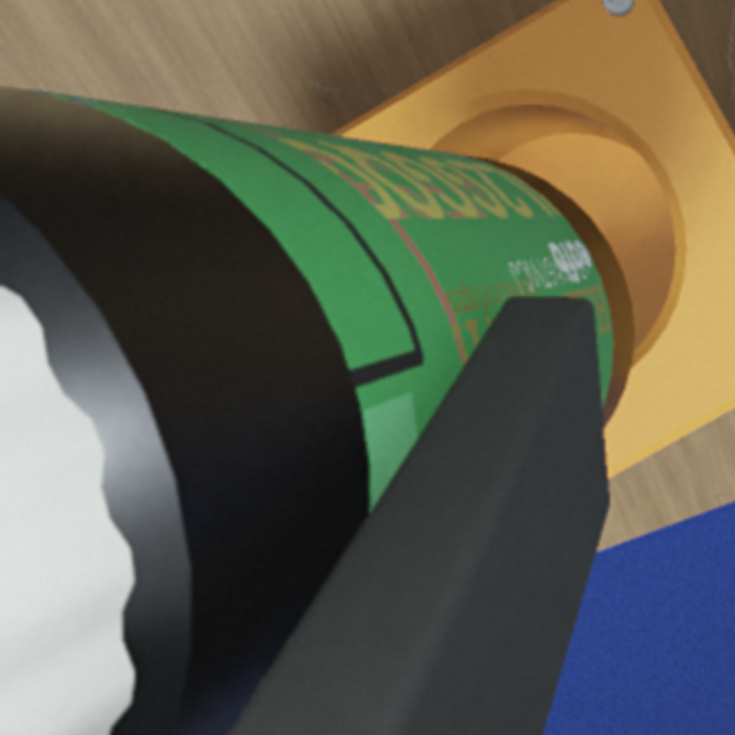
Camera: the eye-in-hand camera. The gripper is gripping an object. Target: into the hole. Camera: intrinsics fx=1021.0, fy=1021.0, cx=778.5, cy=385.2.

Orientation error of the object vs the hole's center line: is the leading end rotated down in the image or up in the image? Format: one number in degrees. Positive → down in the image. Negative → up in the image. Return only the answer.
-4
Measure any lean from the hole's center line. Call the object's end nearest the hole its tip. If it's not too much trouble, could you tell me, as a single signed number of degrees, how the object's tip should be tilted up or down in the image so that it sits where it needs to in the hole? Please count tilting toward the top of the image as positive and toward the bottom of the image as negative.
-4°
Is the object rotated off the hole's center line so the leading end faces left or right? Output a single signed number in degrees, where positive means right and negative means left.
3
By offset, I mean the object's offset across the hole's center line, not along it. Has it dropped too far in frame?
Yes
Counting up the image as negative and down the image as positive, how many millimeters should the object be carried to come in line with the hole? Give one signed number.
-11.7 mm
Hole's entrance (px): [530, 248]
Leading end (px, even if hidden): [473, 327]
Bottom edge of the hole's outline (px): [533, 391]
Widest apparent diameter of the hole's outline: 291 px
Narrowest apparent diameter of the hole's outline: 282 px
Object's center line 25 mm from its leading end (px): [390, 351]
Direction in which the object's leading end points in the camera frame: [0.08, -0.17, 0.98]
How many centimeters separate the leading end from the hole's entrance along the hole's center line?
Hard to tell from nearly end-on: probably 2.00 to 3.80 cm. A side view would settle it.
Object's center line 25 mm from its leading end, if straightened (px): [402, 334]
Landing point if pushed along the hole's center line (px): [527, 321]
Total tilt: 6 degrees
